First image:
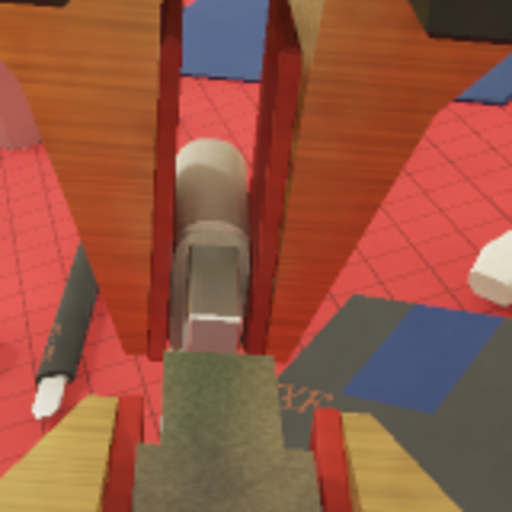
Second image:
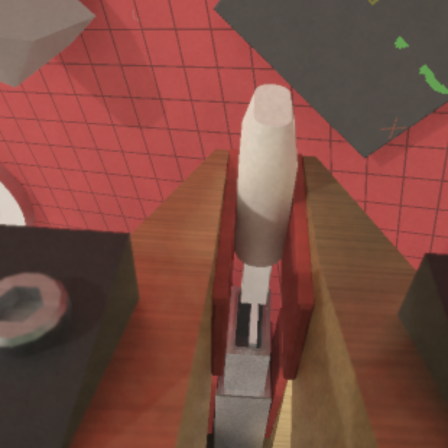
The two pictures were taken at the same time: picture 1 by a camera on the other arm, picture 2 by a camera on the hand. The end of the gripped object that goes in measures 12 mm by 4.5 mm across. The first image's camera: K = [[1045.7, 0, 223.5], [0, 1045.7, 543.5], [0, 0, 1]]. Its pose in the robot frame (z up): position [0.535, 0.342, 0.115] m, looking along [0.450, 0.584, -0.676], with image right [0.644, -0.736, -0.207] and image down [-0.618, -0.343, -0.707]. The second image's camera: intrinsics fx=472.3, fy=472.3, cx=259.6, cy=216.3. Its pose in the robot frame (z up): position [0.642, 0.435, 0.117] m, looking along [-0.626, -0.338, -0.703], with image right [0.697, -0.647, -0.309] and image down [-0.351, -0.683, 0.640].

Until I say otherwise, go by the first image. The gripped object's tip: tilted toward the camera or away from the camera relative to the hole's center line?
away
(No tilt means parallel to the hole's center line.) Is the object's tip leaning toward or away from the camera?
It's leaning away from the camera.
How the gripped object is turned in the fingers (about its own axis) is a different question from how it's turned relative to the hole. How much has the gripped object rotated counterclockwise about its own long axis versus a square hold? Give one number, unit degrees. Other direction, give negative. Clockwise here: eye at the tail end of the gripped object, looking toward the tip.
0.0
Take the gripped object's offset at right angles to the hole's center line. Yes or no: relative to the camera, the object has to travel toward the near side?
Yes
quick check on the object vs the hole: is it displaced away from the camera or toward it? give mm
away from the camera, 2 mm
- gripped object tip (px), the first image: [210, 377]
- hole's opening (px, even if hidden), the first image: [211, 439]
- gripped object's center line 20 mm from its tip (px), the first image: [207, 257]
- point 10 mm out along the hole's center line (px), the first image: [209, 368]
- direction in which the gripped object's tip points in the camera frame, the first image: [0.02, 0.71, -0.71]
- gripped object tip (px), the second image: [254, 276]
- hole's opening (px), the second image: [249, 319]
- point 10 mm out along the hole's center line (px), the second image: [253, 286]
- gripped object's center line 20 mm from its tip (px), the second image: [263, 194]
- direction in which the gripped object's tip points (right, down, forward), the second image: [-0.07, 0.70, 0.71]
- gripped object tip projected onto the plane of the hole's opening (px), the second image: [250, 312]
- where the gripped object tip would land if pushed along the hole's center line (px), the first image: [212, 454]
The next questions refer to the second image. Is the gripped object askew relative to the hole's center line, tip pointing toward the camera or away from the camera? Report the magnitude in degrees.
2.8° away
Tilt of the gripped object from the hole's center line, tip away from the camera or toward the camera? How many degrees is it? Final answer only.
2.8° away
